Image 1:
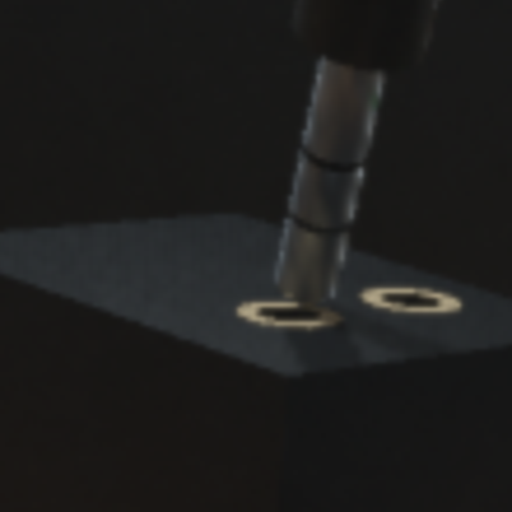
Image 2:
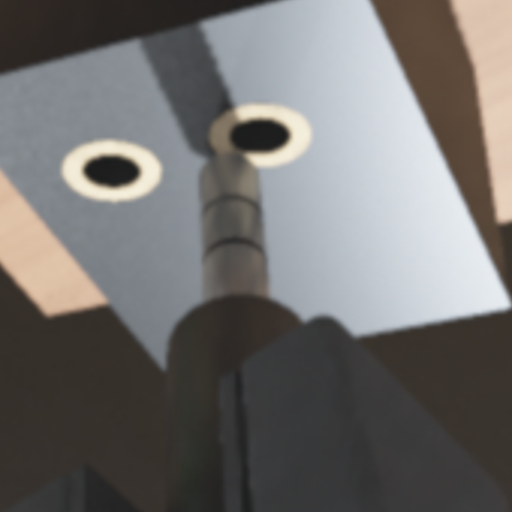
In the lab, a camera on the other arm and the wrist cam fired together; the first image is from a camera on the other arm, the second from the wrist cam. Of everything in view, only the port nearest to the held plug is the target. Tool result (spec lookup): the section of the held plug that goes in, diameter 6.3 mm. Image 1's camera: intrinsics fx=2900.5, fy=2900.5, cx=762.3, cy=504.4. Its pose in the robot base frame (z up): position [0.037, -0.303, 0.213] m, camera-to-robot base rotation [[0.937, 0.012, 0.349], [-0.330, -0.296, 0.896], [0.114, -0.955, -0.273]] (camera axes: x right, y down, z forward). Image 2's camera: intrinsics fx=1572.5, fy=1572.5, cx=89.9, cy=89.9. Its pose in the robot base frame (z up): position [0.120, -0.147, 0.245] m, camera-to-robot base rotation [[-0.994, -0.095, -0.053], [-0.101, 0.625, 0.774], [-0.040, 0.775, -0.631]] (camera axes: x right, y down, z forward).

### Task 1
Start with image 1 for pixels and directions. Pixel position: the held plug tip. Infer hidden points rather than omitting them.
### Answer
(304, 291)

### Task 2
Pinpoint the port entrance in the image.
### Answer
(289, 314)

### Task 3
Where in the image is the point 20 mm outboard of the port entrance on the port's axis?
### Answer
(303, 117)

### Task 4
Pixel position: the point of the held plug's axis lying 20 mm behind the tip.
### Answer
(340, 125)

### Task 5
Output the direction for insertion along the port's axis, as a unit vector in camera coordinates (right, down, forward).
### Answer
[-0.11, 0.96, 0.27]

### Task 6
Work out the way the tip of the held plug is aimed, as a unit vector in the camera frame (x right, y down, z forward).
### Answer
[-0.27, 0.78, 0.57]

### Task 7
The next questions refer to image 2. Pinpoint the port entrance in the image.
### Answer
(260, 135)

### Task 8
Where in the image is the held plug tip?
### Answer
(228, 173)

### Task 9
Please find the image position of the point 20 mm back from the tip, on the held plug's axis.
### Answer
(236, 286)

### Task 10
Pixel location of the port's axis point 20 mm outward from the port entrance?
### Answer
(266, 302)

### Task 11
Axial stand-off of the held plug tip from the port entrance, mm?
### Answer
1.3 mm

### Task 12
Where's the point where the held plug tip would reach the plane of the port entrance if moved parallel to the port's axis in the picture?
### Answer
(228, 163)

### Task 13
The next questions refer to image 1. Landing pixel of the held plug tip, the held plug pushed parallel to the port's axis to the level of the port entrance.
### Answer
(303, 303)

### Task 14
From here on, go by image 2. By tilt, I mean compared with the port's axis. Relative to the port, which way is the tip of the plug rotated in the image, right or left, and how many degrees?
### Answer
Left, 1.6 degrees

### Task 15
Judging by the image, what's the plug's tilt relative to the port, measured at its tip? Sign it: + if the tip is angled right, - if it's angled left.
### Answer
-1.6°

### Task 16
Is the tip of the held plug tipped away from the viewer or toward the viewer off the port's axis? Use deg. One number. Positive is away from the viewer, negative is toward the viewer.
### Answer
21.6

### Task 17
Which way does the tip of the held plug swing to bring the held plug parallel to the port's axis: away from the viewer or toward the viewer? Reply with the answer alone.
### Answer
toward

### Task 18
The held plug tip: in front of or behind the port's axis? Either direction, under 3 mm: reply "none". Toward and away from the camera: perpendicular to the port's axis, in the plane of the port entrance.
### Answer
behind
